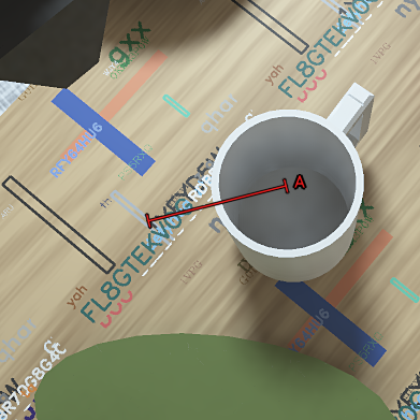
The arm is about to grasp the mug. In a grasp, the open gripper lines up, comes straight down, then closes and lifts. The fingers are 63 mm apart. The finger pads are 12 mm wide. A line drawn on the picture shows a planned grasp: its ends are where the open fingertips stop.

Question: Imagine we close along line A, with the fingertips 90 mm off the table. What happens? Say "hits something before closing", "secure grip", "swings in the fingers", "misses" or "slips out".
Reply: misses
